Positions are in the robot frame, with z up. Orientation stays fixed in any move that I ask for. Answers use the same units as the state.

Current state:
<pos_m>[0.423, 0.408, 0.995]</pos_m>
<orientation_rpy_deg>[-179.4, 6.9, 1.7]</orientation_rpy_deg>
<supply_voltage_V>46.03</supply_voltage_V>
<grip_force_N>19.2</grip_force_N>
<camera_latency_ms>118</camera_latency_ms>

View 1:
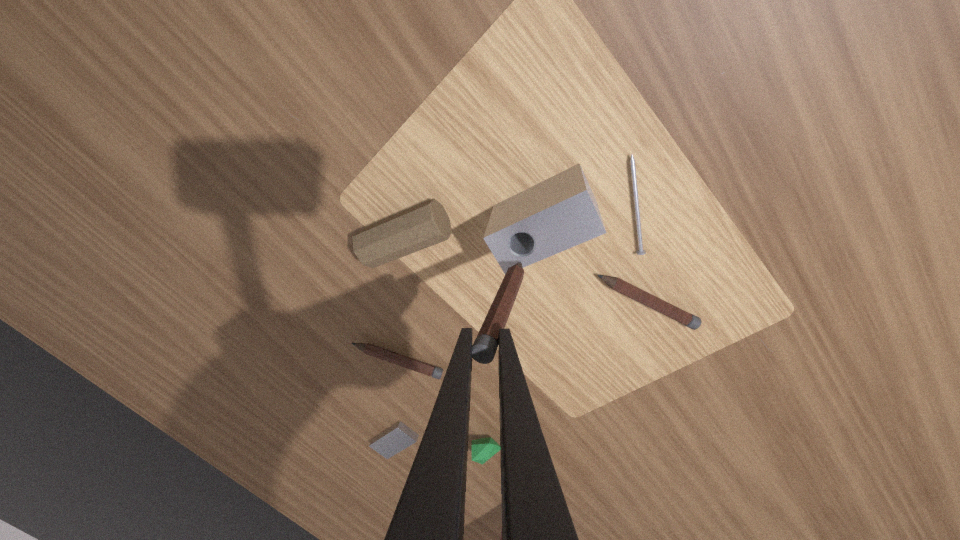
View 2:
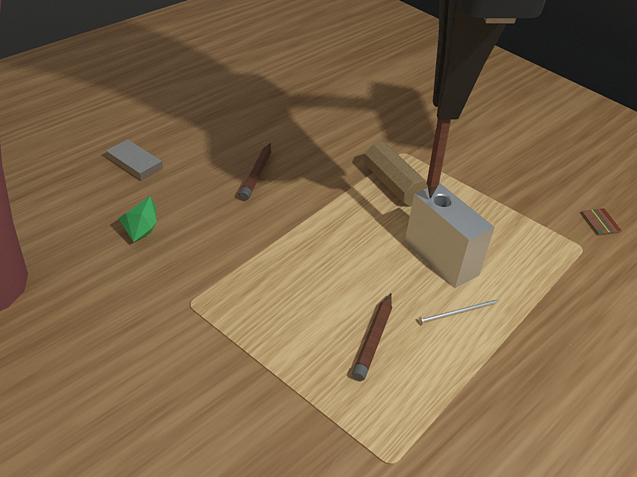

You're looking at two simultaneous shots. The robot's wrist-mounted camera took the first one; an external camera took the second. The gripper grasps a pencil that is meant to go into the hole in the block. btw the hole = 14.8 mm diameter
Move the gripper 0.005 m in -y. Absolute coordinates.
[0.423, 0.403, 0.995]
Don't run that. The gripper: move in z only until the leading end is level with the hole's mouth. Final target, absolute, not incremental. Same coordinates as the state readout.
[0.423, 0.408, 0.993]
